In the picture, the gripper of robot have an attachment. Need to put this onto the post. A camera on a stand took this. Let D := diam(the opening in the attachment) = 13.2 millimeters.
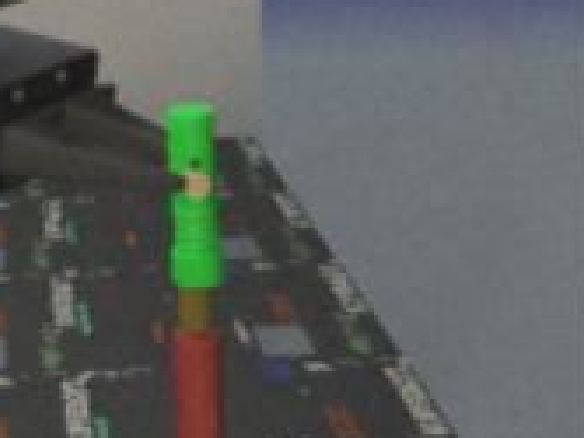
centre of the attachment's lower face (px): (199, 279)
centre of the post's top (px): (195, 287)
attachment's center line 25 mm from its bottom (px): (196, 216)
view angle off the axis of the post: 71 deg
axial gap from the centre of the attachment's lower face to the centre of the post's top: 2.4 mm
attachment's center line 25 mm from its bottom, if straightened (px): (197, 215)
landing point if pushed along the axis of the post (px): (200, 285)
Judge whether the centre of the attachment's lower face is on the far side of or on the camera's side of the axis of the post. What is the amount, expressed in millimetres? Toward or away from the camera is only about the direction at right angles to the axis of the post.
Unclear from this view: probably between 3.0 mm to the camera's side and 14.0 mm to the far side. A closer look or another angle would help.
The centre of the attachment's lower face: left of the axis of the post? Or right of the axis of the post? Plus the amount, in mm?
1.7 mm right
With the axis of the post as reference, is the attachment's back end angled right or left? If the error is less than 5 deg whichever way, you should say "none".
none
